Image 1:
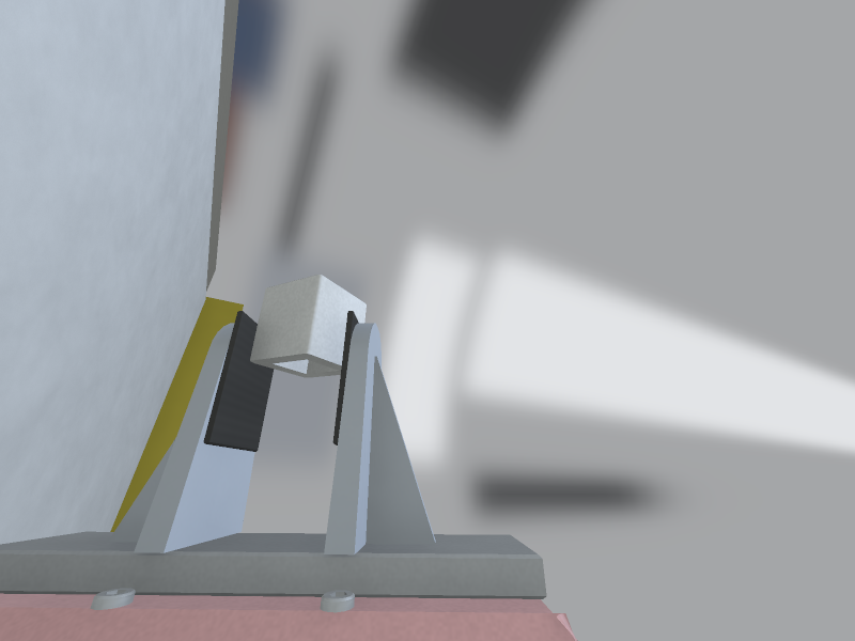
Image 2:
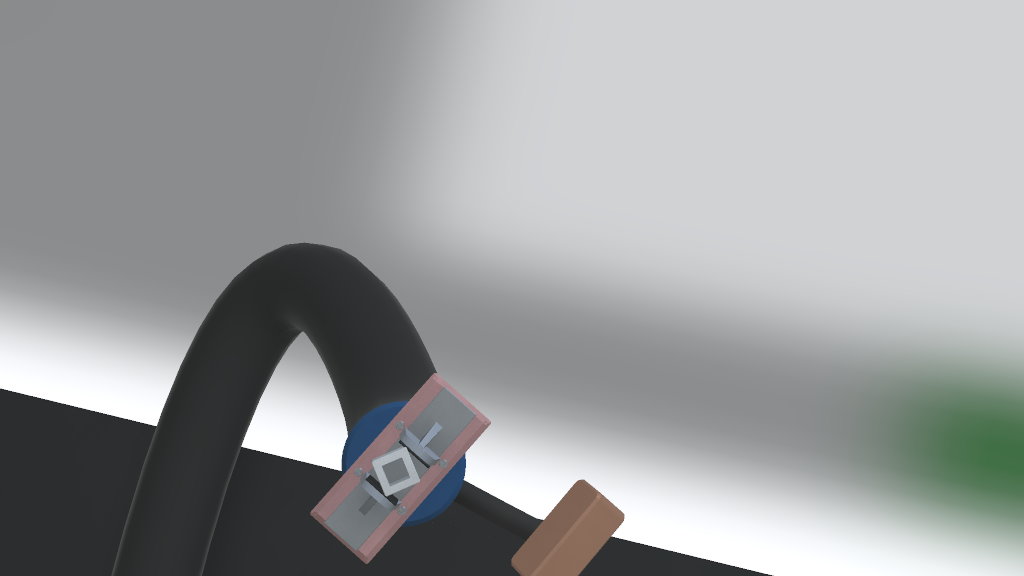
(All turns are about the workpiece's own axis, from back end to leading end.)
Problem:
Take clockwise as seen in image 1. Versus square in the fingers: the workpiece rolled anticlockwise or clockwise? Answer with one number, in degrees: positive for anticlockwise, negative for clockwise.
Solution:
26
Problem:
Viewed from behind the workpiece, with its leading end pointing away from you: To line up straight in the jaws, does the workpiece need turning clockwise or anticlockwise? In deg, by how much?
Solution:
26 deg clockwise
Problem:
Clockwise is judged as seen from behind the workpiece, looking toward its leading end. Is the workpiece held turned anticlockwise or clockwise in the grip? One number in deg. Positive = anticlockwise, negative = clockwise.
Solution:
26
